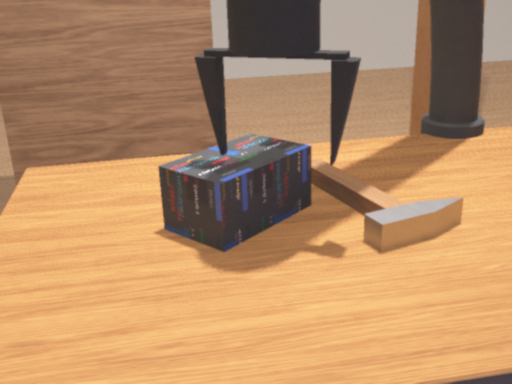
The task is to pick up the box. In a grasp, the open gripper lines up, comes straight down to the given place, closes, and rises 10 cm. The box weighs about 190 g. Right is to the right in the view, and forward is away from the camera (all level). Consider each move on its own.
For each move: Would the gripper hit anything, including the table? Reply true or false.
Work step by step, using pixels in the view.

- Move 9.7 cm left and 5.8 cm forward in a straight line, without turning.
Path of the gripper's tip: (276, 158) to (180, 144)
Height above the table: 7.4 cm to 7.4 cm
Nothing is in the way.
Answer: false

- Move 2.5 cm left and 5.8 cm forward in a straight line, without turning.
Path of the gripper's tip: (276, 158) to (250, 141)
Height above the table: 7.4 cm to 7.4 cm
Nothing is in the way.
Answer: false

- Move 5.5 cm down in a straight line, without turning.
Path of the gripper's tip: (276, 158) to (277, 212)
Height above the table: 7.4 cm to 2.0 cm
After 0.7 cm, a finger hits the box at (227, 160).
Answer: true
